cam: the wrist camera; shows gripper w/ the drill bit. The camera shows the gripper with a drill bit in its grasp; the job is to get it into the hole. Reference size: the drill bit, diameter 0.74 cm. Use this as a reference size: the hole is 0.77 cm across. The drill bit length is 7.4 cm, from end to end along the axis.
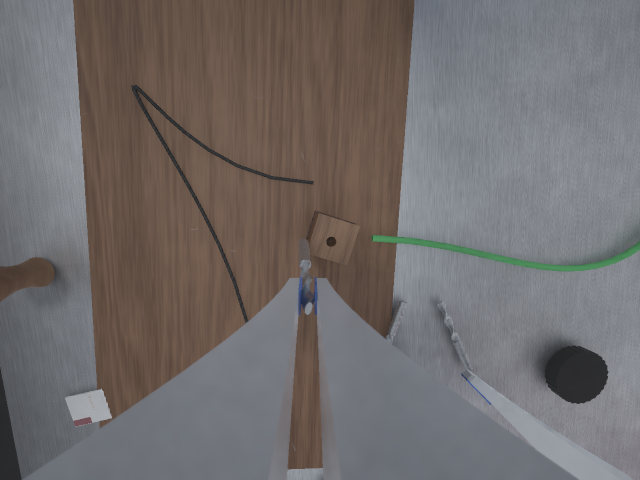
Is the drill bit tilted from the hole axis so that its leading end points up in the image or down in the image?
up
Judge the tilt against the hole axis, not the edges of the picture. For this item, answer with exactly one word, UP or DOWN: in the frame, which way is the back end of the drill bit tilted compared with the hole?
DOWN
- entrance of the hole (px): [331, 241]
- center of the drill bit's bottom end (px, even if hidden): [303, 242]
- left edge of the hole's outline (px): [326, 241]
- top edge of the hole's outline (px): [331, 236]
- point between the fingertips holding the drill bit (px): [308, 287]
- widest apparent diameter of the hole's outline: 10 px
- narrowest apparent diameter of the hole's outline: 10 px
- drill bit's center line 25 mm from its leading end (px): [304, 259]
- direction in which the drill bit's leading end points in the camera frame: [-0.08, -0.41, 0.91]
